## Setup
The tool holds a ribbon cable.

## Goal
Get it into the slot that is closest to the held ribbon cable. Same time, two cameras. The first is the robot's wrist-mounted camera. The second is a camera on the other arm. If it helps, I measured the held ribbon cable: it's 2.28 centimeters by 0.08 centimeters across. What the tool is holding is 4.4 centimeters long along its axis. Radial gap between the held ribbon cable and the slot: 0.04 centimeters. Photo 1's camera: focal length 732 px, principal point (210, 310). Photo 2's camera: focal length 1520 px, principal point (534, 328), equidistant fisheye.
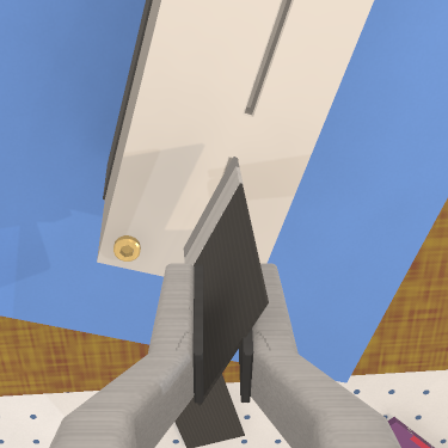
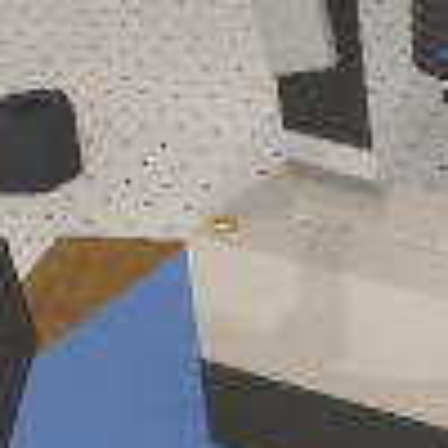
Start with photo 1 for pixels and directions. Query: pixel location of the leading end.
(209, 204)

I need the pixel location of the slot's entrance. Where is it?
(215, 209)

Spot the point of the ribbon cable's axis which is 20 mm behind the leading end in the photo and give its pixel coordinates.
(217, 263)

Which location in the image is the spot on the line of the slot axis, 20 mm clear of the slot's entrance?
(222, 261)

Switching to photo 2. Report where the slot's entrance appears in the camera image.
(308, 220)

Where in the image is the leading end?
(332, 186)

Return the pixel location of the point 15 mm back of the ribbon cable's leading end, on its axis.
(323, 115)

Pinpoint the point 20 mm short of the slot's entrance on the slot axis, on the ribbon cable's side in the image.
(300, 127)

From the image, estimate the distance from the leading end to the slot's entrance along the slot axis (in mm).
7.0 mm

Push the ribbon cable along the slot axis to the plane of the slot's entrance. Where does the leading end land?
(335, 218)

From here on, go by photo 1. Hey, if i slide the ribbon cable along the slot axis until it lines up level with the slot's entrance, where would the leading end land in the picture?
(207, 188)

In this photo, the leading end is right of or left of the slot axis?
Left

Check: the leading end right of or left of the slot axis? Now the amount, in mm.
Left, 1.2 mm

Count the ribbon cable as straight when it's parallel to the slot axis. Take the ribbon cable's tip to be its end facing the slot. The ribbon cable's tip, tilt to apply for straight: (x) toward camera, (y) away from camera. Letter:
y

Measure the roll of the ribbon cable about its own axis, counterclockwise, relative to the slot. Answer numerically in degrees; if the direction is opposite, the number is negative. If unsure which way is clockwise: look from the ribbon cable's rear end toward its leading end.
-9

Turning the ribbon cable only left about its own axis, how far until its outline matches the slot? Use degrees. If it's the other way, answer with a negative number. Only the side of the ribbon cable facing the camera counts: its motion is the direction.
9

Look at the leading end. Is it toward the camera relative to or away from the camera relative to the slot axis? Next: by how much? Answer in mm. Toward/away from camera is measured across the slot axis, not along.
Toward, 5.1 mm

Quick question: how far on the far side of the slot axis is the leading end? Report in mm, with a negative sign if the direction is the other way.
-5.1

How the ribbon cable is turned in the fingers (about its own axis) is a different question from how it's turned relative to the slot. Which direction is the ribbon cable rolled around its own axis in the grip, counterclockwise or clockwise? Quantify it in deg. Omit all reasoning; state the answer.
Clockwise, 26°

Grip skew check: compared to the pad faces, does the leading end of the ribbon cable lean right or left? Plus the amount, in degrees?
Left, 4°
